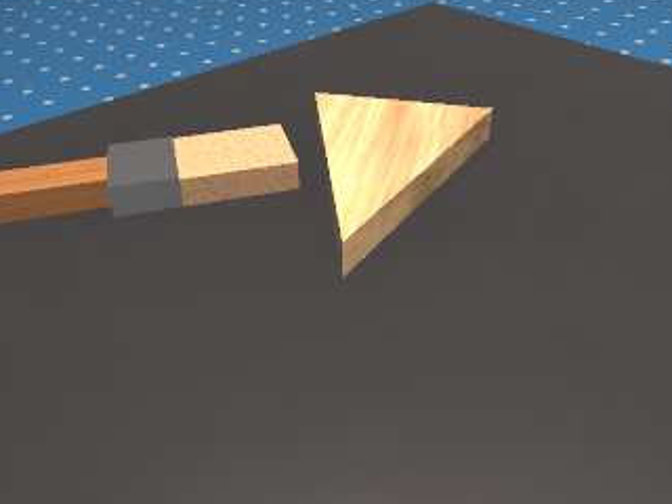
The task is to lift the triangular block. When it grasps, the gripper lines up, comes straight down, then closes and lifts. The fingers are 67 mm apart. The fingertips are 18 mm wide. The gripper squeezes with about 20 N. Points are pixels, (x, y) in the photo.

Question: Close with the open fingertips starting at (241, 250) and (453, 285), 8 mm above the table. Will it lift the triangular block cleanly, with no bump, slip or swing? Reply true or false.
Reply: true
